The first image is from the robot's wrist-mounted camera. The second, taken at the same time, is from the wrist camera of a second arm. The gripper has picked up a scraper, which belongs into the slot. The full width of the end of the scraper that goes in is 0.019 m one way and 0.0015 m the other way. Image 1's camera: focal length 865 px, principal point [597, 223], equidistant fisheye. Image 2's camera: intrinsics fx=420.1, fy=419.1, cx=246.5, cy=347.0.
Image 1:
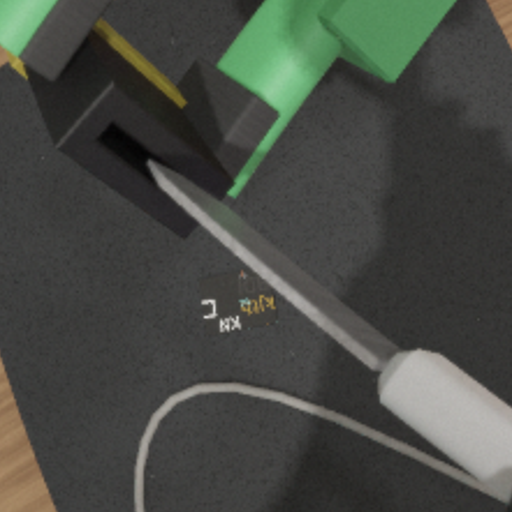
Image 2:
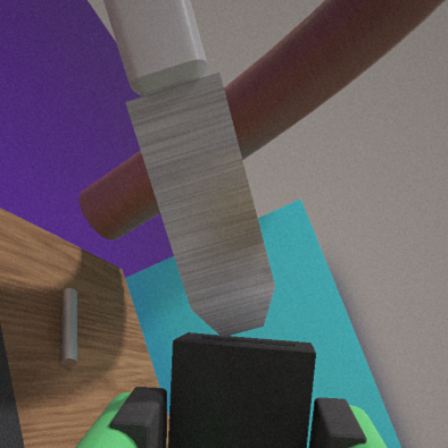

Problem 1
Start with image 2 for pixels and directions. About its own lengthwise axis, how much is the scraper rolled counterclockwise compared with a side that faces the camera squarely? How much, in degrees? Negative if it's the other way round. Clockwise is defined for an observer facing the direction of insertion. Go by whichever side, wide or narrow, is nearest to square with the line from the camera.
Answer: -4

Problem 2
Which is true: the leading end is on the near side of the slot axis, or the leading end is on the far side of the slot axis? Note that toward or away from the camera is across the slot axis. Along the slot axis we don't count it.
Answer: near side

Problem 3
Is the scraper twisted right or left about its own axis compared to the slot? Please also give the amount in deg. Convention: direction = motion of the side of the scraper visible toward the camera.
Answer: 4° right

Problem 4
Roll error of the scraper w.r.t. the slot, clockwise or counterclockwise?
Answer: counterclockwise

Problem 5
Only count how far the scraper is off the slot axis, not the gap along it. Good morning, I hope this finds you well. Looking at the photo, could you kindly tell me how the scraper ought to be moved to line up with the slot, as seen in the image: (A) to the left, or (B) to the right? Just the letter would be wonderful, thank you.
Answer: B

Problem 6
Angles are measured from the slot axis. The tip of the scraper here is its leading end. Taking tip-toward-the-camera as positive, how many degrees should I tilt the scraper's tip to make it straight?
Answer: 6 degrees

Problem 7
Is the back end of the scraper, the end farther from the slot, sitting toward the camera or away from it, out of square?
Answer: Toward the camera

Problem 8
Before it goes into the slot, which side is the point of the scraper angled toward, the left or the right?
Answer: It's angled toward the right.
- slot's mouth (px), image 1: [150, 167]
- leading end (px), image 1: [165, 169]
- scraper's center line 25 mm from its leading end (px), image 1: [270, 262]
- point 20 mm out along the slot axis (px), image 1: [193, 236]
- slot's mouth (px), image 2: [246, 340]
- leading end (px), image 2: [242, 331]
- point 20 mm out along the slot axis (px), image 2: [253, 251]
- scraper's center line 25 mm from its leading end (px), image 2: [210, 219]
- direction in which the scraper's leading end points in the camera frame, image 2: [0.27, 0.93, 0.25]
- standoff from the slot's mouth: 0.0022 m
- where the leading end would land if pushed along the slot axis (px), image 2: [242, 341]
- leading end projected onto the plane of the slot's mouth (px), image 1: [160, 162]

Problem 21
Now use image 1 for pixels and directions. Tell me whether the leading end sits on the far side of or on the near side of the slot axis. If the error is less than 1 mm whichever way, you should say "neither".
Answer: neither
